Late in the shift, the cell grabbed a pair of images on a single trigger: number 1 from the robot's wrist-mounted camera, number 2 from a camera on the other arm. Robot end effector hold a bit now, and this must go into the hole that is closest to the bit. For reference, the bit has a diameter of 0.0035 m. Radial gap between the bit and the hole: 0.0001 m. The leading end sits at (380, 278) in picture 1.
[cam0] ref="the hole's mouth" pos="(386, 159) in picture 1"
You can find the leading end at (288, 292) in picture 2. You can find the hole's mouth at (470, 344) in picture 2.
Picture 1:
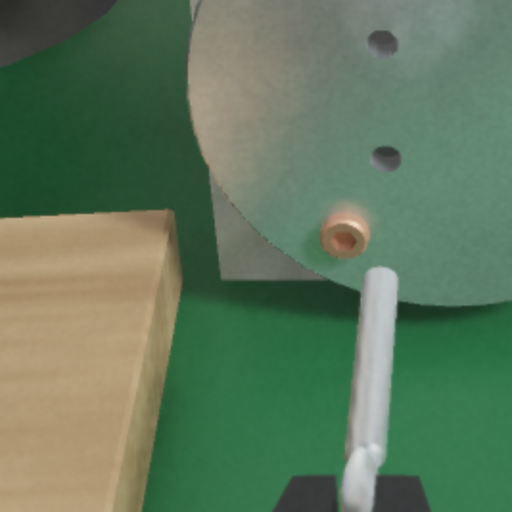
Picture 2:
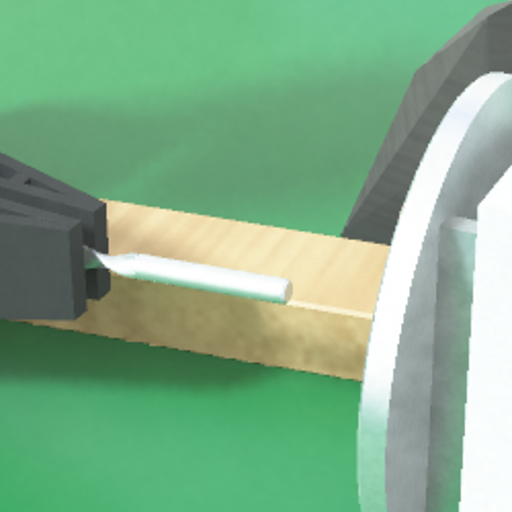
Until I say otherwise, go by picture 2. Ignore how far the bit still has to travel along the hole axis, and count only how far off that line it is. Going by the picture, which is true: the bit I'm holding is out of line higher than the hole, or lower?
higher
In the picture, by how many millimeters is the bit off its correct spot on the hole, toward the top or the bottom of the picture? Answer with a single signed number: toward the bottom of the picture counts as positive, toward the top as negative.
-1 mm
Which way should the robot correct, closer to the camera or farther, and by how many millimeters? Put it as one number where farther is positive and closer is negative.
+2 mm
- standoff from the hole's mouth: 0.026 m
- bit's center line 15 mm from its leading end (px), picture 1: (370, 391)
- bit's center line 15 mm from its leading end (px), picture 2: (187, 274)
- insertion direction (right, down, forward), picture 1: [0.00, -0.45, 0.89]
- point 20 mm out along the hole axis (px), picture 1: (374, 263)
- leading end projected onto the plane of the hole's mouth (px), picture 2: (468, 332)
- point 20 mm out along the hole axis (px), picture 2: (329, 312)
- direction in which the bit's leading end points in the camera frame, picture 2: [0.96, 0.15, -0.25]
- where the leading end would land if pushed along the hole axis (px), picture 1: (394, 142)
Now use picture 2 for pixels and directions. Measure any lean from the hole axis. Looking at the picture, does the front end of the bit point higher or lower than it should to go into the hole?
higher
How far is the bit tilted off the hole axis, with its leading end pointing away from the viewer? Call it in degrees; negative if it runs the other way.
-1.4
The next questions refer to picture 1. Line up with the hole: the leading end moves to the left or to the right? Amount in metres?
0.001 m left
